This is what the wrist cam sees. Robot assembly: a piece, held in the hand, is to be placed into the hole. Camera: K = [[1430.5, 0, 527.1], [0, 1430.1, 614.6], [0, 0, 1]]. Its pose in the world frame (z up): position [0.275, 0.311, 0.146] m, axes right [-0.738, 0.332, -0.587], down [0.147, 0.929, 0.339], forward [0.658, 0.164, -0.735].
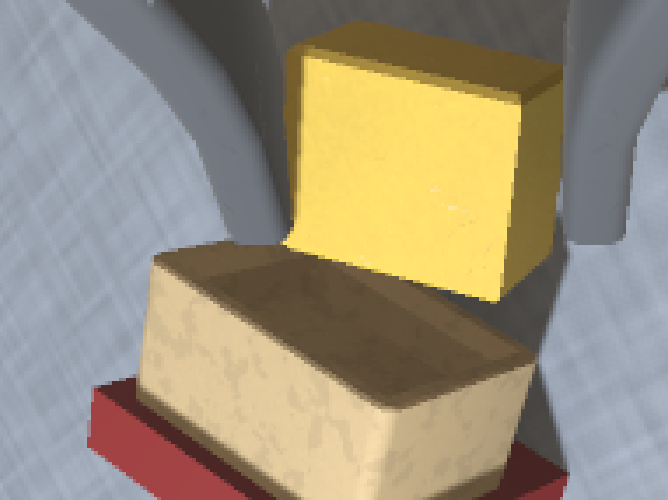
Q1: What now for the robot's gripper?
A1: Tilt the piece's back end 8.3° to the right, pivoting on its leading end. Twist it 16.8° clockwise, as seen from its back end. Move the piece 6 mm to the left and 3 mm further from the camera. Then guide it straight in.
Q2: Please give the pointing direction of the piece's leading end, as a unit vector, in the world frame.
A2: [0.58, 0.81, -0.07]
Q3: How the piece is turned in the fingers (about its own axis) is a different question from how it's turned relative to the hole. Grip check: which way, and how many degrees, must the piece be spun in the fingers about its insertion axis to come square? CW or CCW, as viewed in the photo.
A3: CCW 20.4°
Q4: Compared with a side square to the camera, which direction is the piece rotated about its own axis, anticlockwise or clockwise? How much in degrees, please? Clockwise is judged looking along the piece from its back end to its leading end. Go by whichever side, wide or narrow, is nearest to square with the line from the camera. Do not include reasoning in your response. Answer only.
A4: clockwise, 22.3°
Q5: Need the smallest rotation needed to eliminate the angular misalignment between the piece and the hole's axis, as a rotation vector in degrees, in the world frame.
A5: [3, -3, -7]
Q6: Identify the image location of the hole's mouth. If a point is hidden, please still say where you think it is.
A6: (349, 305)
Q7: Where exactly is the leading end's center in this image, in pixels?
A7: (418, 254)
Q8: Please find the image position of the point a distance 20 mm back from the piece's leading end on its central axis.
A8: (433, 66)
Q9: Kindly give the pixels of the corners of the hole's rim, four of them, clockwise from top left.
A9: (197, 264), (318, 238), (497, 346), (385, 384)
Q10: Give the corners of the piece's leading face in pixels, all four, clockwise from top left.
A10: (291, 248), (349, 212), (540, 260), (494, 302)
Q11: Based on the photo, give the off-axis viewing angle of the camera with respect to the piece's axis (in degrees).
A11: 69.0°
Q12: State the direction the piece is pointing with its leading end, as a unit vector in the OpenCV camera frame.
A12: [-0.12, 0.81, 0.57]
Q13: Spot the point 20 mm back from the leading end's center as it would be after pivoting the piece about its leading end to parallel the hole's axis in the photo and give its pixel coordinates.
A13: (461, 72)
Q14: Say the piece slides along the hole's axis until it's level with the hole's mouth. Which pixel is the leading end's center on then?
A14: (400, 329)
